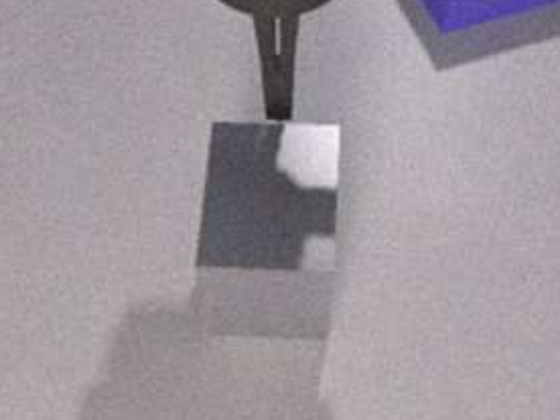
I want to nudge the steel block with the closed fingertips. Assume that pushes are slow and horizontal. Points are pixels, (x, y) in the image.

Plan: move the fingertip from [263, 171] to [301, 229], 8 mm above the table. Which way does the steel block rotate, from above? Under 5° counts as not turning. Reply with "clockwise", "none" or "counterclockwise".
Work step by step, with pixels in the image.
In the image, it goes mostly down.
The center of mass is at [272, 234]. Projected to the push's height, it's at [273, 261].
The push's line passes right of the center of mass.
Pushing down, right of the center of mass, turns it clockwise.
Answer: clockwise
